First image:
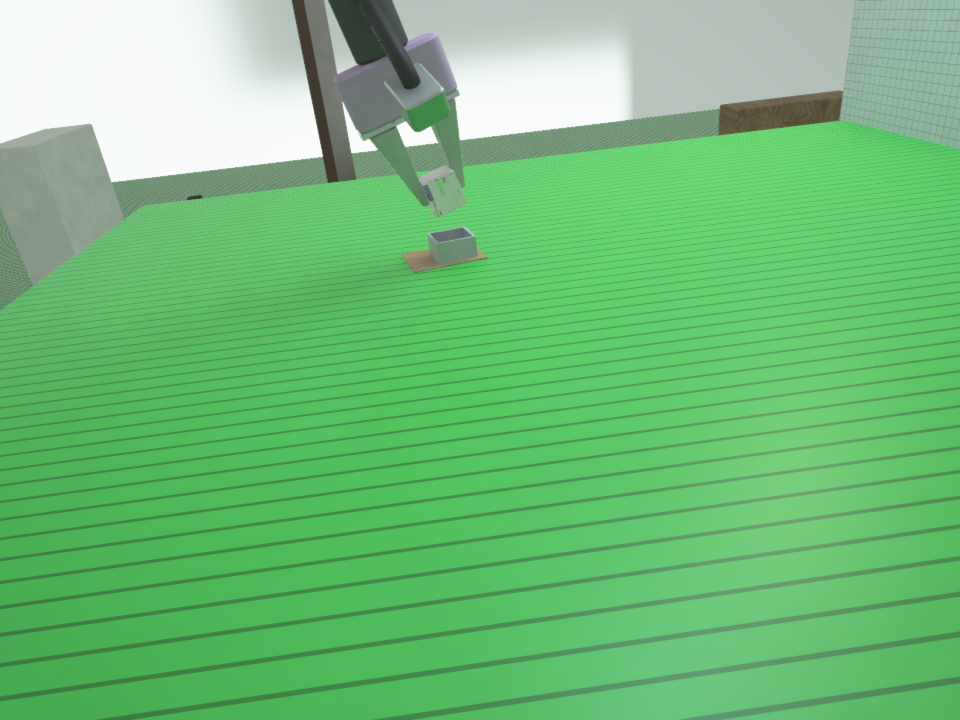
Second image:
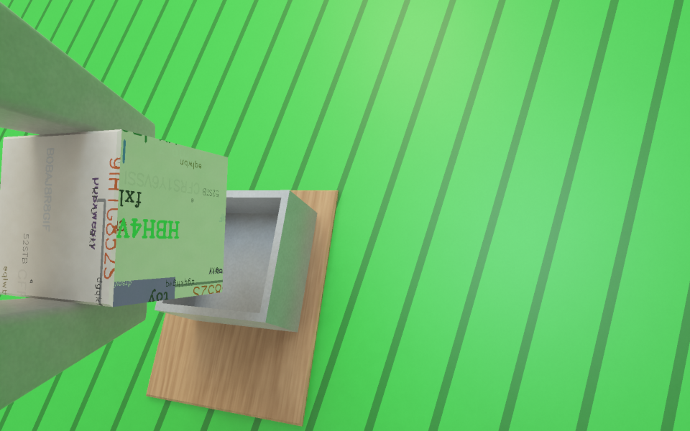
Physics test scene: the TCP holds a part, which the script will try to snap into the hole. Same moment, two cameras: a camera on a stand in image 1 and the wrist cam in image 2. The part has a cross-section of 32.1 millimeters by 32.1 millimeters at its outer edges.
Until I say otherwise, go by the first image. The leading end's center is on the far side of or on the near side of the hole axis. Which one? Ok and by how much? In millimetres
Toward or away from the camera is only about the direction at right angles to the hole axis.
5.2 mm to the near side

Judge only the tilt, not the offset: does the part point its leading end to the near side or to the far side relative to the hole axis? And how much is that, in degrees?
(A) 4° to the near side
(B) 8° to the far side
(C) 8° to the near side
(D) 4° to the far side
D

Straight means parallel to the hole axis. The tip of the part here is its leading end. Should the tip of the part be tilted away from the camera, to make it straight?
No

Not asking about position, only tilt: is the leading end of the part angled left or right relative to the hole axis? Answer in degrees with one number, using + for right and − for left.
16

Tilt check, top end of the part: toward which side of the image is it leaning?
Left
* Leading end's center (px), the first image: [448, 207]
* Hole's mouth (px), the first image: [451, 234]
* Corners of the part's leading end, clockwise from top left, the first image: [430, 210], [458, 196], [467, 203], [437, 218]
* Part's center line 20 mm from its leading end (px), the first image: [440, 188]
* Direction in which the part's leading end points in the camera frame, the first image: [0.36, 0.79, 0.50]
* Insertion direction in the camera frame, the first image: [0.10, 0.89, 0.45]
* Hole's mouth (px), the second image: [221, 250]
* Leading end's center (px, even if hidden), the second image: [173, 223]
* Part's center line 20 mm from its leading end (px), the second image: [109, 219]
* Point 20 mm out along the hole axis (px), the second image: [179, 230]
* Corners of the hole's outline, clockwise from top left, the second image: [188, 197], [281, 197], [259, 313], [162, 303]
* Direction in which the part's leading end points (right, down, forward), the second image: [0.39, 0.05, 0.92]
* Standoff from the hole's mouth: 28.8 mm
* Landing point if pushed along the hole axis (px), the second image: [235, 253]
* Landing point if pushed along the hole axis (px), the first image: [451, 236]
